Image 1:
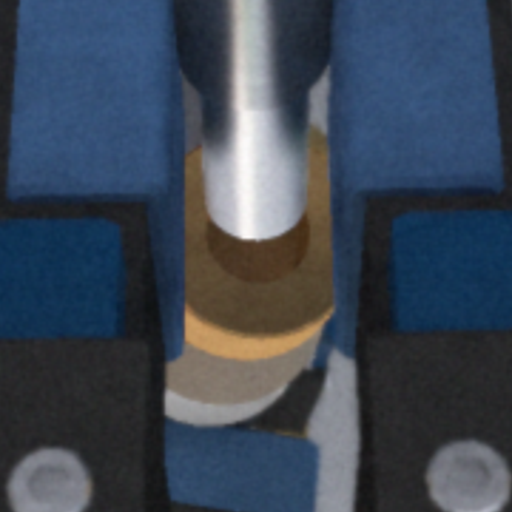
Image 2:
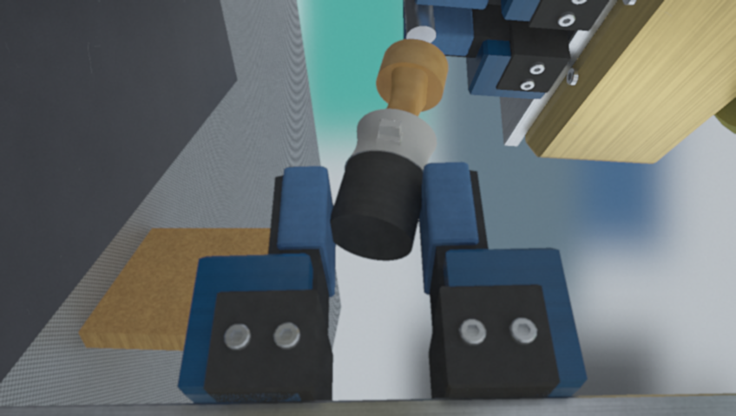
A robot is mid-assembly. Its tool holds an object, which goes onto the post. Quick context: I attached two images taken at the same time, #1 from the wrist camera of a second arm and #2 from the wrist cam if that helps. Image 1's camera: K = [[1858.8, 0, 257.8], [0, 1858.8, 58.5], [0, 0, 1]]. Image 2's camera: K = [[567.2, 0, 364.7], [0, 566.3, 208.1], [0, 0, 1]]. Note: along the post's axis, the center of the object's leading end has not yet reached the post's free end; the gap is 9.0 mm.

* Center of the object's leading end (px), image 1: (258, 231)
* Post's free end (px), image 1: (255, 194)
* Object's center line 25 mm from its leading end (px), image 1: (222, 300)
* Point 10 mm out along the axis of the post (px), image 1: (257, 261)
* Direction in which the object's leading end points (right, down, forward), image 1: [0.13, -0.34, -0.93]
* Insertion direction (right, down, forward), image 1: [-0.01, -0.59, -0.81]
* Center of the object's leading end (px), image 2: (415, 64)
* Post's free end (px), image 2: (421, 36)
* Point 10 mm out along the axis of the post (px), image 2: (424, 67)
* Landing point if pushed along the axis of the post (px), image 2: (413, 36)
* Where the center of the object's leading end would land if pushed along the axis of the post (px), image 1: (257, 170)
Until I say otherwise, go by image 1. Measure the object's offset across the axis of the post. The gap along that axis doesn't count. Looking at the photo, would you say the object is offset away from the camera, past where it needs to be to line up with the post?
Yes
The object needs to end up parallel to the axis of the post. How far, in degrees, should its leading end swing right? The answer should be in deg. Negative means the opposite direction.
-7.8
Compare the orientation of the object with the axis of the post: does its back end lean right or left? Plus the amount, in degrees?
7.8° left
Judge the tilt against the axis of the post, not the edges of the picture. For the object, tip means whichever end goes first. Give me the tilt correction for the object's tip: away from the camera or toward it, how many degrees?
Away from the camera, 16.1°
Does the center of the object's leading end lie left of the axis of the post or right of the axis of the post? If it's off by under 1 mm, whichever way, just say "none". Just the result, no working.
none
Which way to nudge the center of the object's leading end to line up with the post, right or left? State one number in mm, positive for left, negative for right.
0
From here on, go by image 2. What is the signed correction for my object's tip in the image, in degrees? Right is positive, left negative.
-13.7°
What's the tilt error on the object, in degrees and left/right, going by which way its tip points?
13.7° right
